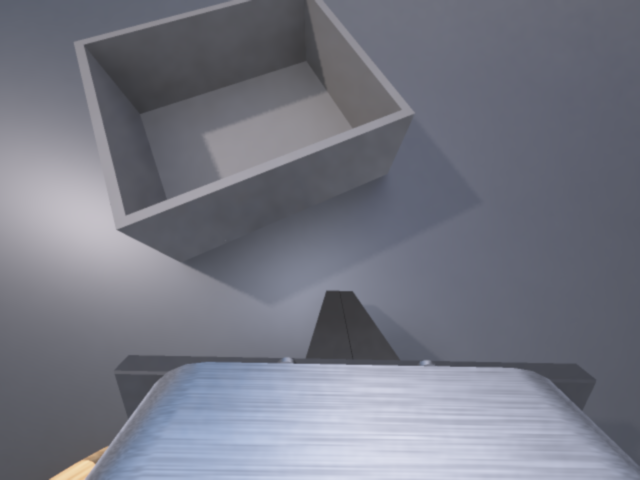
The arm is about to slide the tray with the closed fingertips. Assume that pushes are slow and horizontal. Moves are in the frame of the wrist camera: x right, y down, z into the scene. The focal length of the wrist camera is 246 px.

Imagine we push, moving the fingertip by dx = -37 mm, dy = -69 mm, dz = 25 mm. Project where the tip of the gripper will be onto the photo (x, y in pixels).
[269, 165]

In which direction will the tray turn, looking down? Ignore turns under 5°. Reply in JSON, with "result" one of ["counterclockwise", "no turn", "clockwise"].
{"result": "no turn"}
